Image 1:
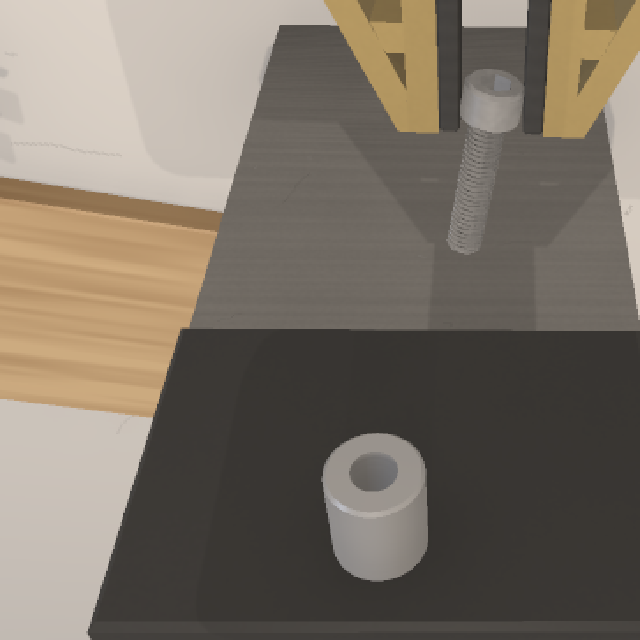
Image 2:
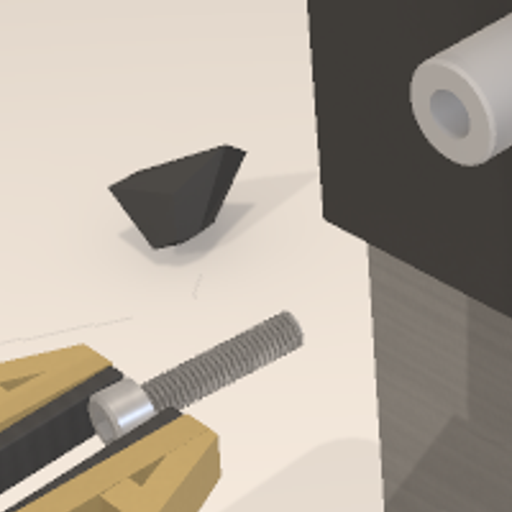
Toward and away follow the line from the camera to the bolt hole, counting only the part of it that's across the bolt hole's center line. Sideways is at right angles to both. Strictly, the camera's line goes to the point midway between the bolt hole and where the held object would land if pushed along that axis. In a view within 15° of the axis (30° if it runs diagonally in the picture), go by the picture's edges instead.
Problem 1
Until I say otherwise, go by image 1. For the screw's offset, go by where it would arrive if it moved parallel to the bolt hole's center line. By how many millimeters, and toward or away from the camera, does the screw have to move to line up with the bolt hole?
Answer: 21 mm toward the camera.
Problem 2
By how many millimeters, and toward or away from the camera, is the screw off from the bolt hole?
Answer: 21 mm away from the camera.
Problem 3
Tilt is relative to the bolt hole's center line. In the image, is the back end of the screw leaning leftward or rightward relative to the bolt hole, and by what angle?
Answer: Rightward, 9°
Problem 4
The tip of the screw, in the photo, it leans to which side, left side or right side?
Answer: left
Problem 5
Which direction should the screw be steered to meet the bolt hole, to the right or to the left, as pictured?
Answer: It should be steered to the left.
